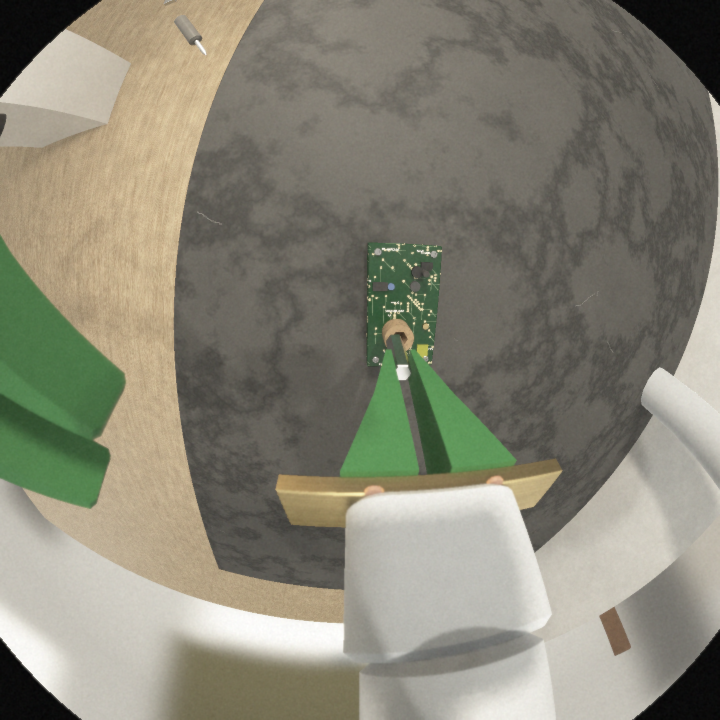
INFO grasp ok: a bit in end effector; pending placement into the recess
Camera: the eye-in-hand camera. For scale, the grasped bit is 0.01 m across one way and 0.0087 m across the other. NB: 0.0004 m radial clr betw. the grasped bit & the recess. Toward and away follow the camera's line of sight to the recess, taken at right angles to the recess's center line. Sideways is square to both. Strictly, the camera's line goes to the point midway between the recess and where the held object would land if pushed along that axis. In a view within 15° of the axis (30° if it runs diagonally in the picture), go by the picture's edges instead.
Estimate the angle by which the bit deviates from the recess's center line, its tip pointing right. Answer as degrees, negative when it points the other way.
+5

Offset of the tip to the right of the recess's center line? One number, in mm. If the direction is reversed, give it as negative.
-3.0

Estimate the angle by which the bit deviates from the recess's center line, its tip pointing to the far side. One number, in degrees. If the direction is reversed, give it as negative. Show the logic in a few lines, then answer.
If it were straight, the bit would be seen about 23° from end-on
It's seen about 28° from end-on
Its back end leans 28 - 23 = 5° to the far side, so its tip points to the near side
=> -5

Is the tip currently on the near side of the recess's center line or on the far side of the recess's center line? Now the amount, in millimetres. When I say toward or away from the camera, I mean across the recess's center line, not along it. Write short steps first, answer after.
Tip at (394, 340), recess at (399, 339)
Gap along the axis ≈ 10.6 mm
Pushed straight in, it lands at (391, 334)
Its miss has a component of 7.8 px to the near side
Scale that way ≈ 1.5 px/mm
Offset = 7.8 / 1.5 = 5.2 mm
=> Near side, 5.2 mm

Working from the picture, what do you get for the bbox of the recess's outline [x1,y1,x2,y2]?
[391, 332, 407, 346]

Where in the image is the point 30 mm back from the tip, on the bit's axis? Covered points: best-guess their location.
(401, 369)

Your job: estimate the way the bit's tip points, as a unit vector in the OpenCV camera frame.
[0.00, -0.55, 0.84]

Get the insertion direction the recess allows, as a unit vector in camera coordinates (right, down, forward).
[-0.04, -0.45, 0.89]

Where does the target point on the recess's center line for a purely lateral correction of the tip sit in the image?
(402, 345)
